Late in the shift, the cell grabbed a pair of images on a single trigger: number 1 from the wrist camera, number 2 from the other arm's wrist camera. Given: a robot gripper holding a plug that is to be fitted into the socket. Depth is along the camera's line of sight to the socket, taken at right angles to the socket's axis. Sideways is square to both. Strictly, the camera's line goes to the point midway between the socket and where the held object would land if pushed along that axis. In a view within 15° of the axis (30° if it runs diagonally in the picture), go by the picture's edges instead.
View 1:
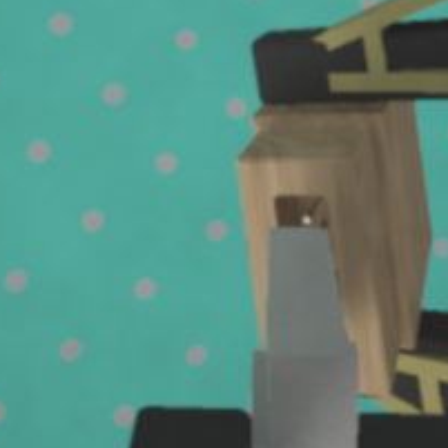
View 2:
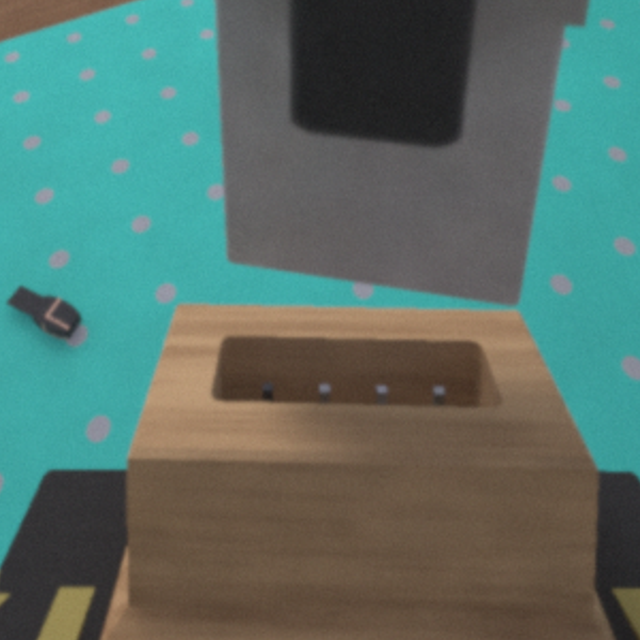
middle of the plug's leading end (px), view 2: (371, 248)
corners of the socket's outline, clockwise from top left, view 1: (272, 194), (327, 195), (349, 359), (293, 354)
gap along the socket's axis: 10 mm
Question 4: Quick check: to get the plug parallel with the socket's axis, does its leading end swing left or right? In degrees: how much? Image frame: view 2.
right, 2°
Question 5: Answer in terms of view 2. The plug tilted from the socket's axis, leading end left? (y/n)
yes
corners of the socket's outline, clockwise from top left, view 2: (222, 335), (480, 340), (505, 408), (209, 401)
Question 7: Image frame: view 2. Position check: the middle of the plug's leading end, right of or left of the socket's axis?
right
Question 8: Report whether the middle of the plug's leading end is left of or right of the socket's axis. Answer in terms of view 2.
right
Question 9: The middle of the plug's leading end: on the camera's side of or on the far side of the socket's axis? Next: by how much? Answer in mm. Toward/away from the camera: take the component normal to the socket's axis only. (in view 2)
camera's side, 1 mm
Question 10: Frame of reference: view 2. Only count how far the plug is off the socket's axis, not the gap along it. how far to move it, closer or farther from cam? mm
farther, 1 mm
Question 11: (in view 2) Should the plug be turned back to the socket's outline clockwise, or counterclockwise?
counterclockwise
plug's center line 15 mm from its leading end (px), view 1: (304, 415)
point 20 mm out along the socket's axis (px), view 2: (357, 100)
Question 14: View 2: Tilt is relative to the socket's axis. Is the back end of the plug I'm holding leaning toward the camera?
Yes.
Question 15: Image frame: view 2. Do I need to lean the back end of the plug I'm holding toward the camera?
No.
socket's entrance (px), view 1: (310, 276)
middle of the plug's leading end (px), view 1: (295, 315)
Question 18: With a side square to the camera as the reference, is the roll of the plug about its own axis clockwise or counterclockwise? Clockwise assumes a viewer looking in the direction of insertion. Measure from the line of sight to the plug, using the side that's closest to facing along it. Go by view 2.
clockwise
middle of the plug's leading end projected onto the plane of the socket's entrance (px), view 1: (315, 267)
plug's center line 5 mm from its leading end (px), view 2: (374, 193)
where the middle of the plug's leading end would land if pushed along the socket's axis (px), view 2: (369, 376)
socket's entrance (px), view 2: (353, 369)
